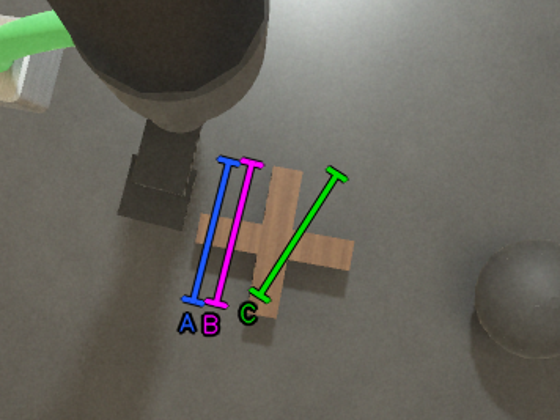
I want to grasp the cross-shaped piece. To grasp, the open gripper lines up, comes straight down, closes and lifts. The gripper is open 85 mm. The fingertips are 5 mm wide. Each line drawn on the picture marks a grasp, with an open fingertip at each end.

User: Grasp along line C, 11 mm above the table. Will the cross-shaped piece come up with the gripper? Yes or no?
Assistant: No
